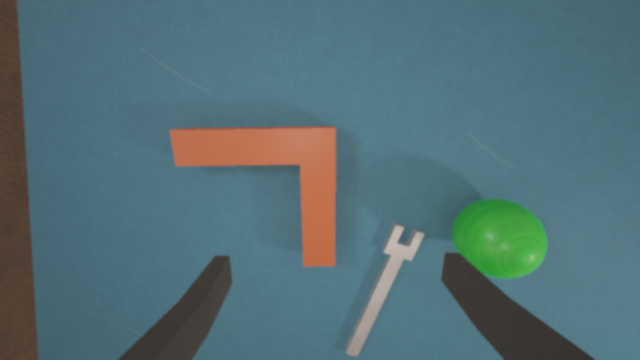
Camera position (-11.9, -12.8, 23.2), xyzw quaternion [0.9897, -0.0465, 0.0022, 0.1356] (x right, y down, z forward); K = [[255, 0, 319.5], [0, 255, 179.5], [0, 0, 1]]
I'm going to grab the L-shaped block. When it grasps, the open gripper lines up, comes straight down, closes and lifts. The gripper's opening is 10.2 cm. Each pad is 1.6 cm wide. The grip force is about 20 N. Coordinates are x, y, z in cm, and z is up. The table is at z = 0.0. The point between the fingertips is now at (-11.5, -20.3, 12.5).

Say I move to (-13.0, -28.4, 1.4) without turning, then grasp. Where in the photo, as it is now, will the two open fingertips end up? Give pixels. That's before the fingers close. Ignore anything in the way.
(267, 273) and (370, 272)

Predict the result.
The fingers miss it, and close on air.

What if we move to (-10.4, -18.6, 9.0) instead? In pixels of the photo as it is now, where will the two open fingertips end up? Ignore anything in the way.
(262, 207) and (433, 205)

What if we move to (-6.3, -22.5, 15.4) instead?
(349, 352) and (604, 347)

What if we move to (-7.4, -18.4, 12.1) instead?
(312, 221) and (524, 219)
